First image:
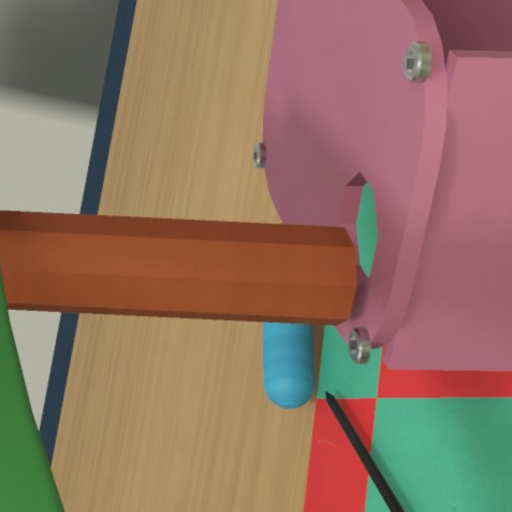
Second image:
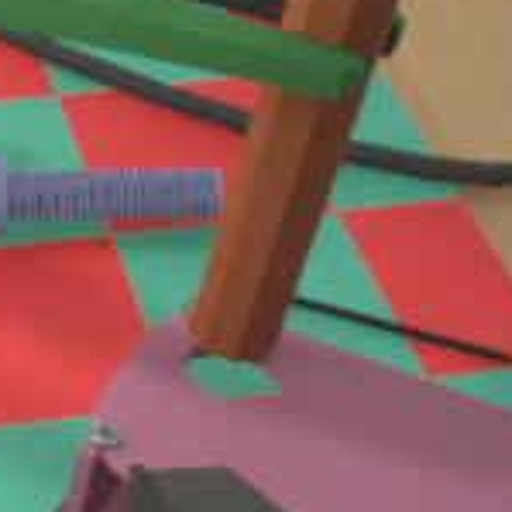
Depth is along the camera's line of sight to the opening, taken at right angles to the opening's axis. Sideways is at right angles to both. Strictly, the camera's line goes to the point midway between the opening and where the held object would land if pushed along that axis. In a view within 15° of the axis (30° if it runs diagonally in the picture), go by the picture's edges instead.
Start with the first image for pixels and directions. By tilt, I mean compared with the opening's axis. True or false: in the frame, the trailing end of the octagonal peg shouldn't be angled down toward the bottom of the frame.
False
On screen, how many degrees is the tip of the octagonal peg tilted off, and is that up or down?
2°, down
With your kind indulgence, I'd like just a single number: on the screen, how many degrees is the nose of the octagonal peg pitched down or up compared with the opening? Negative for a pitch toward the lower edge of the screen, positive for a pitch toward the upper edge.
-2°
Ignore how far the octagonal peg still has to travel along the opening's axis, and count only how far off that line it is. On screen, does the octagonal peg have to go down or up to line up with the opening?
Up
